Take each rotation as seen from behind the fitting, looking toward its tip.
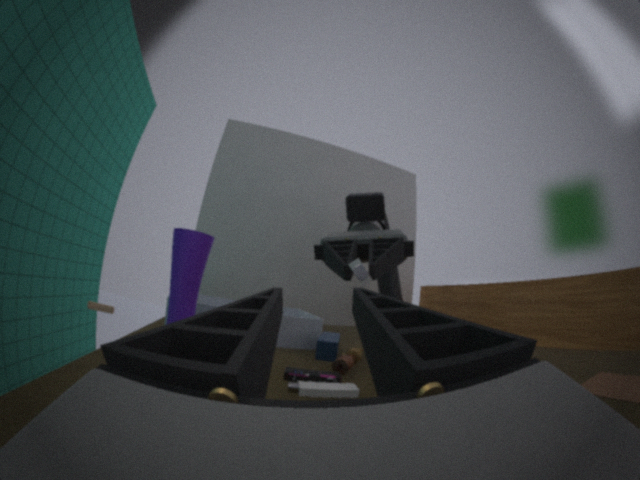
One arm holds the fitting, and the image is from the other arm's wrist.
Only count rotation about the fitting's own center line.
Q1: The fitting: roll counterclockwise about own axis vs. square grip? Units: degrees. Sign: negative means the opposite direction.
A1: -30.9
